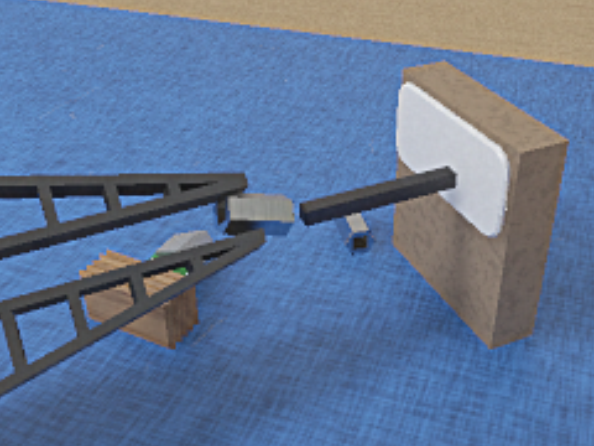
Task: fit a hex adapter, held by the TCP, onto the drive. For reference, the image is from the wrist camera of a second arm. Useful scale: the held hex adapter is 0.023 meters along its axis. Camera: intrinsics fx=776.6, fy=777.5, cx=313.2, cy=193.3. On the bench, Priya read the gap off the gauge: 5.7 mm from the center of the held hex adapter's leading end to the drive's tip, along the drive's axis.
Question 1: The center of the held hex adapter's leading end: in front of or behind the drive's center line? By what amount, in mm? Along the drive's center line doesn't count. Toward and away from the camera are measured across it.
Hard to tell from this view: somewhere between 6.0 mm in front and 5.0 mm behind. A closer look or another angle would help.
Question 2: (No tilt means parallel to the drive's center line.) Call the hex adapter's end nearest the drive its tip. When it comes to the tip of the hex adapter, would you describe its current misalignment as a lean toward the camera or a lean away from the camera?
Away
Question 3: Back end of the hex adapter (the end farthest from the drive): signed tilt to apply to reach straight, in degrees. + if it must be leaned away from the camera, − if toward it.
12°
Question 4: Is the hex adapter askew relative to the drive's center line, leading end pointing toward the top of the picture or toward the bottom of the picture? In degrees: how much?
15 degrees down
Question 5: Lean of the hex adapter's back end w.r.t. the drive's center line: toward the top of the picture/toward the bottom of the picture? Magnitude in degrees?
15 degrees up
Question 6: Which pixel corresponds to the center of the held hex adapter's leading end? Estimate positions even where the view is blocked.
(285, 215)
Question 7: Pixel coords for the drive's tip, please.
(301, 215)
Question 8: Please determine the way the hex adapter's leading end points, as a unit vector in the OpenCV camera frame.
[0.86, 0.05, 0.51]
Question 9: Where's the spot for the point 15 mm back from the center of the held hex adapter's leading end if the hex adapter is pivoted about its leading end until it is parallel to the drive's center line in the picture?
(243, 226)
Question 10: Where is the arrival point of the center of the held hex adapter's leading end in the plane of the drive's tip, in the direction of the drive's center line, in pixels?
(300, 211)
